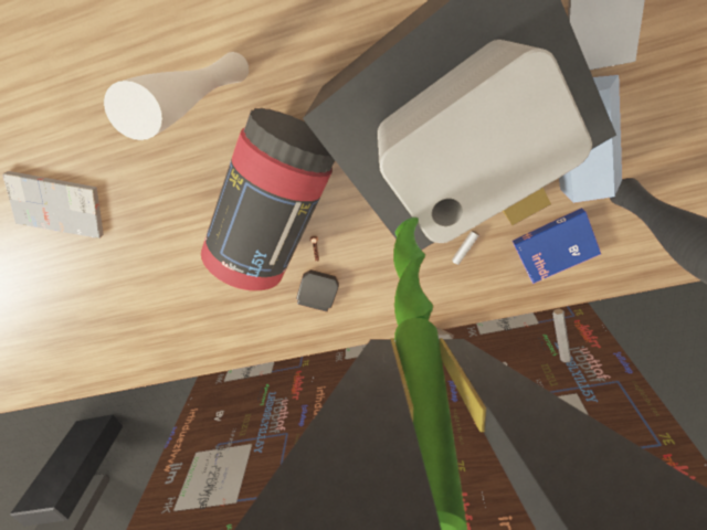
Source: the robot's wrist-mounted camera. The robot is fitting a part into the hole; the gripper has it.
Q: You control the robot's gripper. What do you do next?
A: Swing the part's tail end 2 degrees right, pivoting on its leading end. Shift the part 17 mm right and 1 mm towards the camera. Then guide it straight in.

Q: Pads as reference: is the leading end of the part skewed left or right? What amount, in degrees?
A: right, 4 degrees

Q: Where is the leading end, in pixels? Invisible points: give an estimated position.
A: (406, 226)

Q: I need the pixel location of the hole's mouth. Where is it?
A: (447, 212)

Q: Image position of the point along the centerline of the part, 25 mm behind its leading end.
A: (409, 257)

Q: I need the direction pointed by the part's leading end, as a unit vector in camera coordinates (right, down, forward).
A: [0.07, -0.53, 0.84]

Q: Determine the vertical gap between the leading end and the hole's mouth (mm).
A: 0 mm

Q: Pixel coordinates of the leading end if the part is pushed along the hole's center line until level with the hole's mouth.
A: (406, 226)
